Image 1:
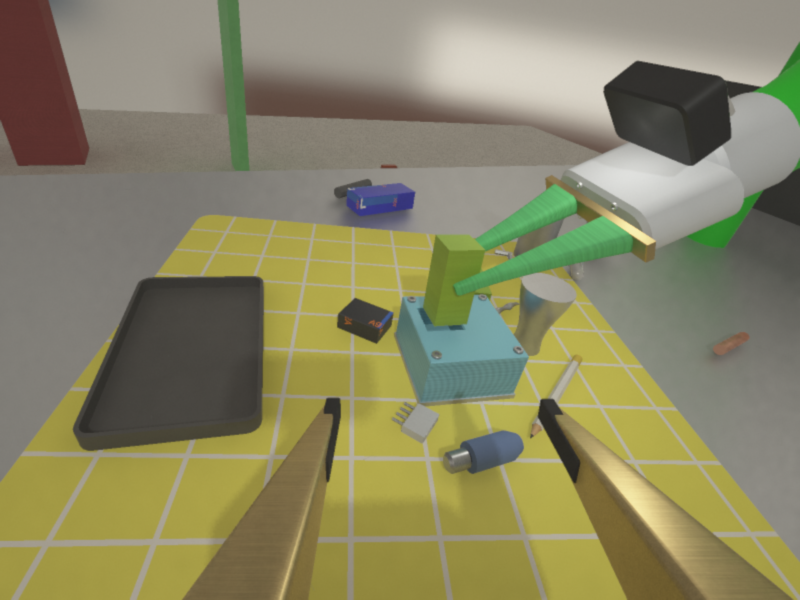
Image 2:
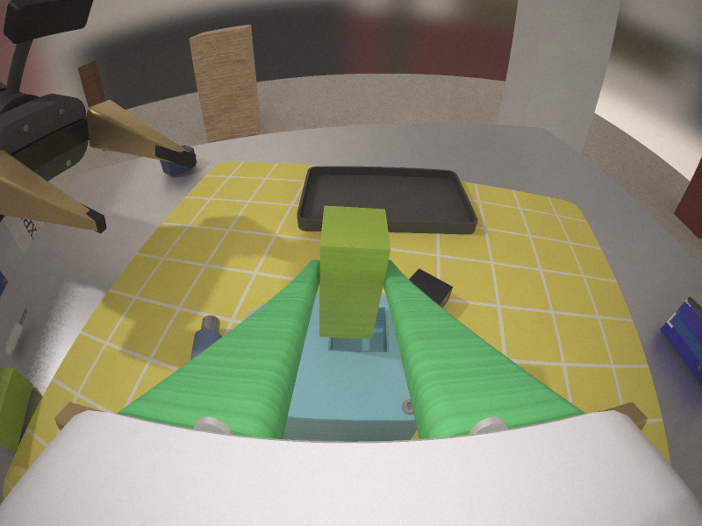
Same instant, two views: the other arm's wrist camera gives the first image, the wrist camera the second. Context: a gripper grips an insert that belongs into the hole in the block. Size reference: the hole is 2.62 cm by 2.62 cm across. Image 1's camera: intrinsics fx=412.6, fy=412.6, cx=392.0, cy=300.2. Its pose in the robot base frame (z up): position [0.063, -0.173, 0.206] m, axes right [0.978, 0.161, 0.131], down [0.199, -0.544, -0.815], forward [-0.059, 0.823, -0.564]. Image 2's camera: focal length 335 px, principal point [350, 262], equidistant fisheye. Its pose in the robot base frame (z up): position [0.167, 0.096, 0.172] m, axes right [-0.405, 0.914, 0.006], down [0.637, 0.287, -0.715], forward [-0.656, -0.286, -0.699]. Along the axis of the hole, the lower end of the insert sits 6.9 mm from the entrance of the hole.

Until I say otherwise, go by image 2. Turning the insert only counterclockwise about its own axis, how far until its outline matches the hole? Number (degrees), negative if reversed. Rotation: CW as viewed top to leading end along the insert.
-2
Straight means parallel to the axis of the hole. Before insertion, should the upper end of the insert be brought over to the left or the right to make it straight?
left
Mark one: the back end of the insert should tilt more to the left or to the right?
left
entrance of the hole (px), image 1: [440, 317]
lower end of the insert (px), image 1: [444, 315]
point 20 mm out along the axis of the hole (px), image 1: [446, 294]
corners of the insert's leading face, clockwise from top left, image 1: [422, 307], [453, 305], [467, 324], [434, 326]
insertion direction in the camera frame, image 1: [-0.13, 0.82, 0.56]
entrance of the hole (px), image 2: [359, 326]
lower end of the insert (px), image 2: [345, 317]
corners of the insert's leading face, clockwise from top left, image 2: [322, 296], [369, 299], [371, 338], [319, 336]
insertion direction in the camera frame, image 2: [-0.01, 0.72, 0.70]
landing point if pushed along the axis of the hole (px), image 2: [346, 325]
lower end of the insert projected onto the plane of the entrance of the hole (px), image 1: [442, 323]
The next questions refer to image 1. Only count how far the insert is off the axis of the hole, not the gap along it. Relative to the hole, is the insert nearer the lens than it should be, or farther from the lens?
Nearer
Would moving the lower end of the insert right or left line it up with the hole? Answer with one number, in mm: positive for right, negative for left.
-2.4
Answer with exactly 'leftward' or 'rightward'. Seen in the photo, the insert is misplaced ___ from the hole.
rightward
